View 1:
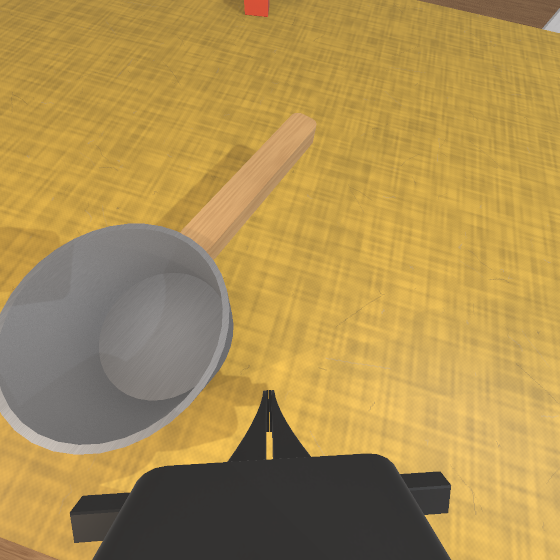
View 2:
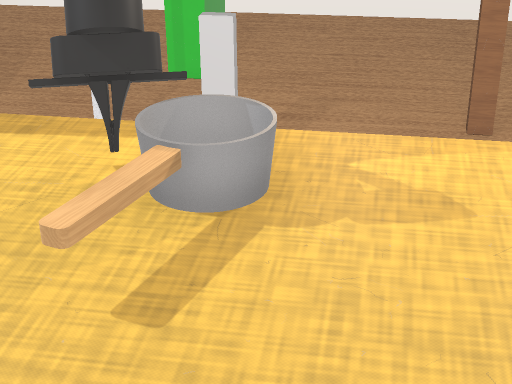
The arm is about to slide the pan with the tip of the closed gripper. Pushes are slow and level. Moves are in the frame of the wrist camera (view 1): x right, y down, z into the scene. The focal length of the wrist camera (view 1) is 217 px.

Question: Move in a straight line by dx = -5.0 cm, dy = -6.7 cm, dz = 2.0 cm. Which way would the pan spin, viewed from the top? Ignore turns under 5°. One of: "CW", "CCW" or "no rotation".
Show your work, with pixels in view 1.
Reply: The push goes from (268, 393) to (203, 289).
In view 1, it goes mostly up.
The center of mass is at (163, 313). Projected to the push's height, it's at (168, 315).
The push's line passes right of the center of mass.
Pushing up, right of the center of mass, turns it counterclockwise.
Answer: CCW
